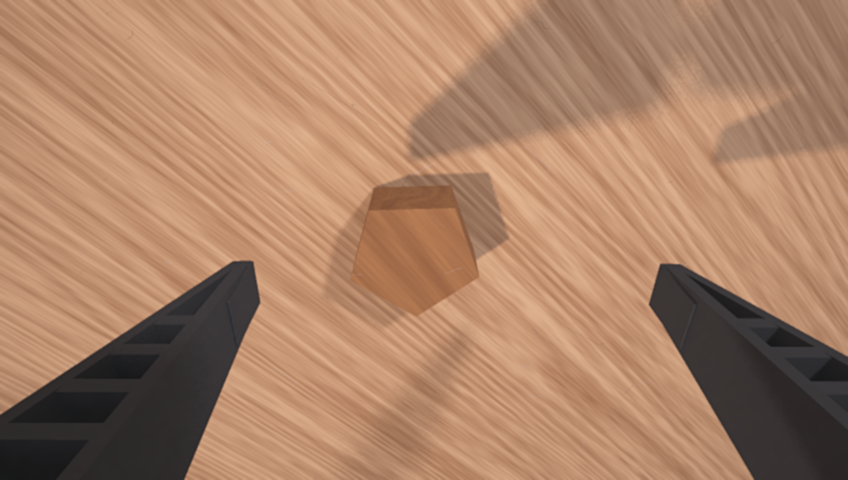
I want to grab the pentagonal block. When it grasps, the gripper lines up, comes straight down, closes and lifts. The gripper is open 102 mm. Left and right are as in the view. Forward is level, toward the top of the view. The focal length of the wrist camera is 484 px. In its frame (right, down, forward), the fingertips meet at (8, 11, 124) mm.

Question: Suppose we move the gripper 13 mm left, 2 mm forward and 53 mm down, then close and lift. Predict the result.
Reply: It's held firmly, and lifts cleanly.
